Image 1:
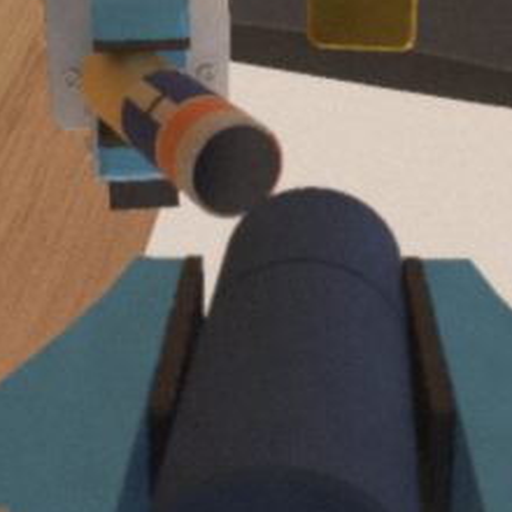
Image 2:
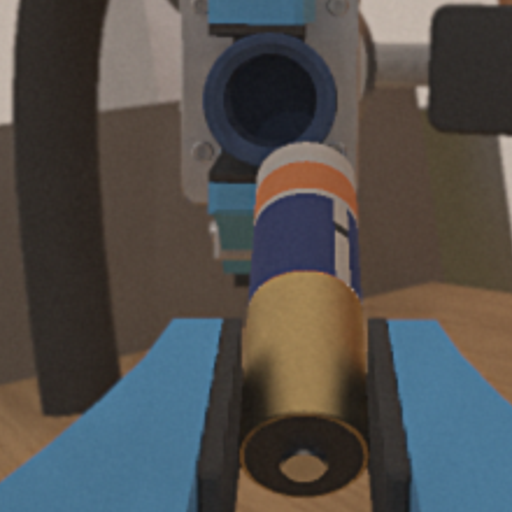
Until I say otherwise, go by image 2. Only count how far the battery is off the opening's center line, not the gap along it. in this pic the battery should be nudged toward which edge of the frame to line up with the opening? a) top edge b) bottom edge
a
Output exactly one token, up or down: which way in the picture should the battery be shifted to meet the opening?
up
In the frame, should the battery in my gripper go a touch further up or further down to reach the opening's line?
up
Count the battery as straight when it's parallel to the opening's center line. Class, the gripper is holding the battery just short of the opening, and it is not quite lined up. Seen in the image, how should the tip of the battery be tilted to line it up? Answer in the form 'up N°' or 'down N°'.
down 31°
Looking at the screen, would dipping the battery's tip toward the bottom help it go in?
Yes
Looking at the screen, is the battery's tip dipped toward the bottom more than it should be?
No
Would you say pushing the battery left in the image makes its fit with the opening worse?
No
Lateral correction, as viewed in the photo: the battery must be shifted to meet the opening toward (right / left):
Left
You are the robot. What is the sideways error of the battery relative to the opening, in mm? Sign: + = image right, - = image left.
+5.8 mm
